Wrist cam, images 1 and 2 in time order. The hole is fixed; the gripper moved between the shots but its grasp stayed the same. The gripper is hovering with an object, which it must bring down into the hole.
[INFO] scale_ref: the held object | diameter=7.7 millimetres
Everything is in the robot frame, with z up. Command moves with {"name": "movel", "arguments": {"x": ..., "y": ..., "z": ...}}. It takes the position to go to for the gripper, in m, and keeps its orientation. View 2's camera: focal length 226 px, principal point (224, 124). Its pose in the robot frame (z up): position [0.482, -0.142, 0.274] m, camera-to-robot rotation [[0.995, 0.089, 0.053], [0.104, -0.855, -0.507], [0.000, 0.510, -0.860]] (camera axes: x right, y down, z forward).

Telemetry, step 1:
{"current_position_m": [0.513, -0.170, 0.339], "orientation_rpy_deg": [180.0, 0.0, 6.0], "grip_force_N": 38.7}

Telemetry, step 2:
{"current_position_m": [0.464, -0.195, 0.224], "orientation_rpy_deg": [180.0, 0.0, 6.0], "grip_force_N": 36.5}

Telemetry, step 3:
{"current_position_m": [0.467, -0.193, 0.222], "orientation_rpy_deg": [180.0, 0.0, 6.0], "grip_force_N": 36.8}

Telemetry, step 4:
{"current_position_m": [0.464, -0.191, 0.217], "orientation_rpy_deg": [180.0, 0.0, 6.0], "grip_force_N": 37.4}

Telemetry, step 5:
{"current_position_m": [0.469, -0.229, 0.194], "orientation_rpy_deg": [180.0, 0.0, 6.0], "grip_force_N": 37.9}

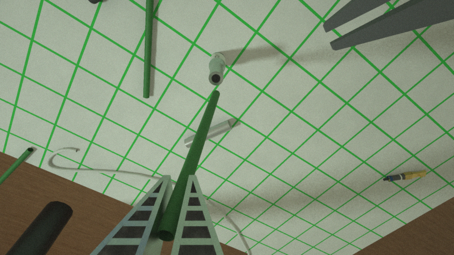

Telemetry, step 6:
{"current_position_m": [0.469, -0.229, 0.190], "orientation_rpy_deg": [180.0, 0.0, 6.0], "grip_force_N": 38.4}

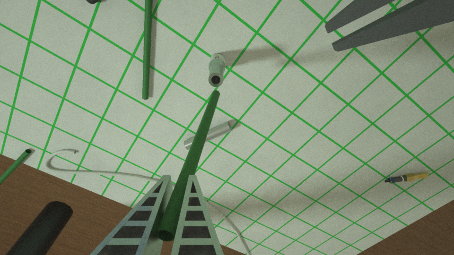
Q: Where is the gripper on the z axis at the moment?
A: 0.190
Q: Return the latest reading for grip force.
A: 38.4 N
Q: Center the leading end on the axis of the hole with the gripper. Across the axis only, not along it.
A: {"name": "movel", "arguments": {"x": 0.468, "y": -0.216, "z": 0.190}}
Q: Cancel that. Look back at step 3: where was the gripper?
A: [0.467, -0.193, 0.222]
